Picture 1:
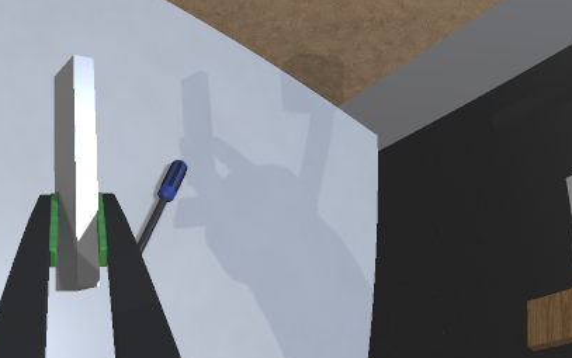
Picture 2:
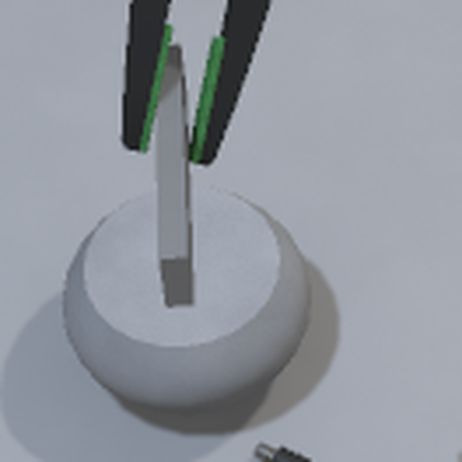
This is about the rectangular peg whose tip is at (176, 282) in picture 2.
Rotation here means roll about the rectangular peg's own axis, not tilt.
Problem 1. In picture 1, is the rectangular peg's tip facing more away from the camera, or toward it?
Away
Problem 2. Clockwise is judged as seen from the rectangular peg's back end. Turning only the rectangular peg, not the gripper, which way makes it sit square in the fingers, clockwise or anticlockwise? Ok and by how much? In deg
Anticlockwise, 23°
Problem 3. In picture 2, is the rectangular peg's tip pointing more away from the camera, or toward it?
Toward
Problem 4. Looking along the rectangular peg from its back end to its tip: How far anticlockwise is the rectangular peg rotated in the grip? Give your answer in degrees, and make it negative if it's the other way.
-23
